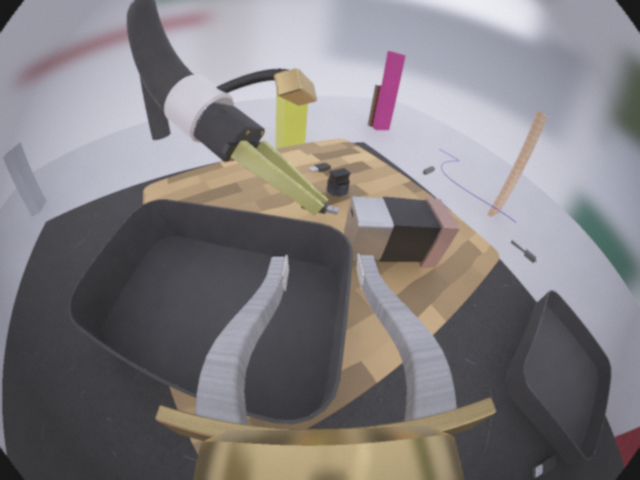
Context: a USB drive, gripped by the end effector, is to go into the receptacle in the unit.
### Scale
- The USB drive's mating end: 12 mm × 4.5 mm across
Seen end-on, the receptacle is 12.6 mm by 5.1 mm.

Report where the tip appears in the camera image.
(338, 211)

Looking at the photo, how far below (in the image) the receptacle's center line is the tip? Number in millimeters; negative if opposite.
-0.5

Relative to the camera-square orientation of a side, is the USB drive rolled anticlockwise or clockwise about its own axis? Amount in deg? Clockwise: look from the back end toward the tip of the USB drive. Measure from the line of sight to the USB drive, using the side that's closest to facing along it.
Unclear from this view: probably between 40 deg clockwise and 1 deg anticlockwise. I'd look again from closer, or from another side.

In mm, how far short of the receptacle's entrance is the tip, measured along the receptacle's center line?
13.4 mm

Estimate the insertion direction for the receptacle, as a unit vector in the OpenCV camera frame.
[0.99, 0.03, 0.10]

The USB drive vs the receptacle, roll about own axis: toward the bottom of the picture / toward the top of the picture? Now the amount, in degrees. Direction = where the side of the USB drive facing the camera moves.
Unclear from this view: somewhere between 46 deg up and 5 deg up. I'd look again from closer, or from another side.

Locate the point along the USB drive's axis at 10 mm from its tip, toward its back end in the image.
(328, 209)

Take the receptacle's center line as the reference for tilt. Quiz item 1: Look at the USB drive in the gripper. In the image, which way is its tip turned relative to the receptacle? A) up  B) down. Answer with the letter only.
B

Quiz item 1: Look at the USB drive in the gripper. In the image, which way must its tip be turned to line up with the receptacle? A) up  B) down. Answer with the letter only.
A

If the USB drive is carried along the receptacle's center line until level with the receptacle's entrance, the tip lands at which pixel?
(350, 212)

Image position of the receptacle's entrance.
(352, 212)

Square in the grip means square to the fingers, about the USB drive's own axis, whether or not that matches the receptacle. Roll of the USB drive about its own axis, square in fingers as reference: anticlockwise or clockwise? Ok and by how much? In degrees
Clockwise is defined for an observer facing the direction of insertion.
Can't tell exactly from this view: somewhere between 36 deg clockwise and 5 deg anticlockwise. I'd look again from closer, or from another side.

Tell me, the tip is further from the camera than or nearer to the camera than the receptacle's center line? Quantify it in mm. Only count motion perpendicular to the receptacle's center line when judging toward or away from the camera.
Hard to tell from this view: probably between 3.0 mm nearer and 16.0 mm further. A closer look or another angle would help.

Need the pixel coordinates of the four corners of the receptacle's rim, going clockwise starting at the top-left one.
(351, 206), (353, 214), (352, 218), (350, 210)

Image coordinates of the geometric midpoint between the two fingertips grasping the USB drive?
(321, 207)

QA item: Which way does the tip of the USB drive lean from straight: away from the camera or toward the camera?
The tip leans 14° toward the camera.

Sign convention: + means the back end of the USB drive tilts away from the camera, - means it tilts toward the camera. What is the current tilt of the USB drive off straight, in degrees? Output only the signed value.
+14
